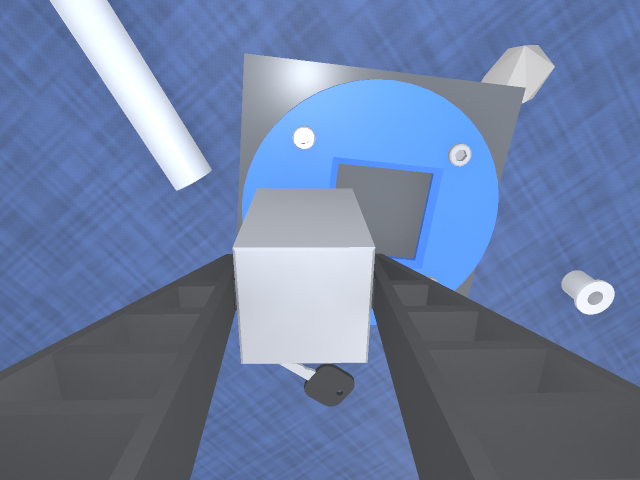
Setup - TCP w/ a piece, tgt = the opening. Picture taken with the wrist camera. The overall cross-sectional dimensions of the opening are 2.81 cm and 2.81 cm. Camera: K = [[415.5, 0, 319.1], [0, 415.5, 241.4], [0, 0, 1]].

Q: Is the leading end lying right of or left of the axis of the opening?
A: left

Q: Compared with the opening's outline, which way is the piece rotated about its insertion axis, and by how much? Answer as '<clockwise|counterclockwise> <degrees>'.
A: counterclockwise 6

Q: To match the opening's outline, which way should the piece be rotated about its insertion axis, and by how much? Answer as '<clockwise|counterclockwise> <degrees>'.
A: clockwise 6

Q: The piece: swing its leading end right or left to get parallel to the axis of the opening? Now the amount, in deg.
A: 0°
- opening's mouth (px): x=379, y=216
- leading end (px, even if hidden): x=305, y=232
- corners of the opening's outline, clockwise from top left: x=339, y=164, x=435, y=174, x=416, y=262, x=327, y=254
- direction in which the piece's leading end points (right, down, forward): [-0.03, -0.38, 0.92]
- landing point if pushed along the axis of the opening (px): x=305, y=227
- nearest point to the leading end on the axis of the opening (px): x=381, y=220
